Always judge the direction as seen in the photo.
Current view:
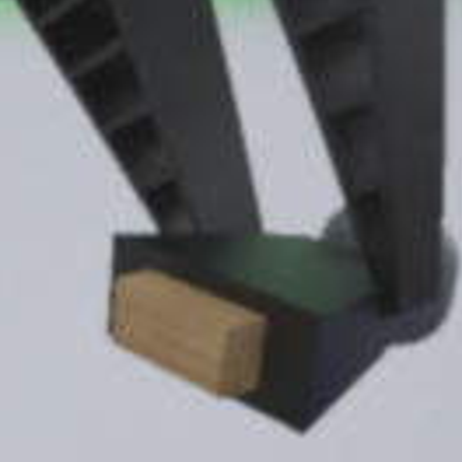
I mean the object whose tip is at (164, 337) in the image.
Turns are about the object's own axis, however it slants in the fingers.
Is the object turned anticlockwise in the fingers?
no
